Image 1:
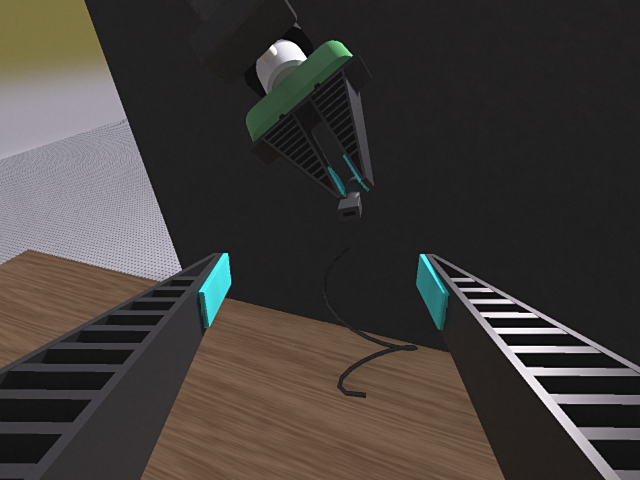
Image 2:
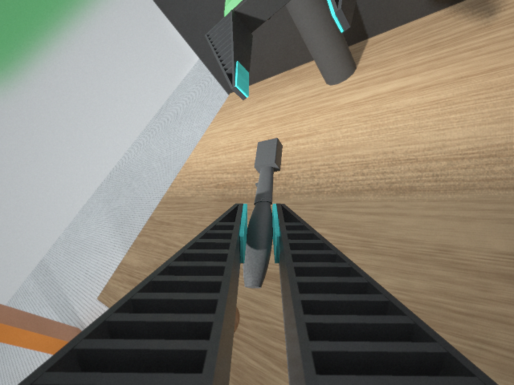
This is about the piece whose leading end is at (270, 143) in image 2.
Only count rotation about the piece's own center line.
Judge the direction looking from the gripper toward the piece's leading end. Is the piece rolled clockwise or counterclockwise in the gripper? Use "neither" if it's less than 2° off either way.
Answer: Counterclockwise
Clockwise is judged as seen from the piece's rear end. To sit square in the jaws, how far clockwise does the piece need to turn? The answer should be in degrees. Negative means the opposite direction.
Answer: 26
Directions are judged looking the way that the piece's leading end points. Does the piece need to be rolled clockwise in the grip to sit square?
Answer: Yes
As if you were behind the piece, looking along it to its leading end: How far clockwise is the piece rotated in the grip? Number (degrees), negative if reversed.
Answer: -26
